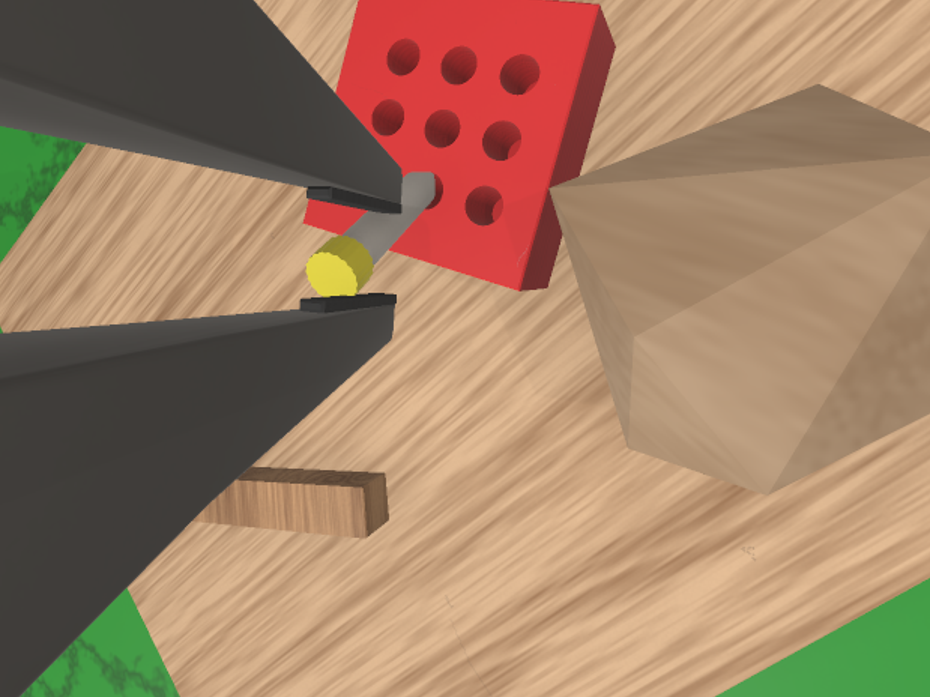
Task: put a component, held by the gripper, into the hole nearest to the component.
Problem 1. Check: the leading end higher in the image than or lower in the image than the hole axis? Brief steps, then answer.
Leading end at [430, 176], hole at [425, 190]
Gap along the axis ≈ 1.7 mm
Pushed straight in, it lands at [433, 177]
Its miss has a component of 15.2 px toward the top of the picture
Scale that way ≈ 4.21 px/mm
Offset = 15.2 / 4.21 = 3.6 mm
=> Higher

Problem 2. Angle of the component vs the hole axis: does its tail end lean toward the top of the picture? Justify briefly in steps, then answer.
Leading end at [430, 176]
30 mm back along its center line: [373, 234]
If it were straight, that would be at [367, 153]
The difference has a component of 75.6 px toward the bottom of the picture
At about 5.15 px/mm, that's 75.6 / 5.15 = 14.7 mm
Its tail end leans asin(14.7 / 30) = 29° that way, so its leading end points toward the top of the picture
=> No
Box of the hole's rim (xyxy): [408, 171, 443, 209]
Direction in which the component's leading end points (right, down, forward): [0.40, -0.47, 0.78]
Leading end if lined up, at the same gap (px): [422, 189]
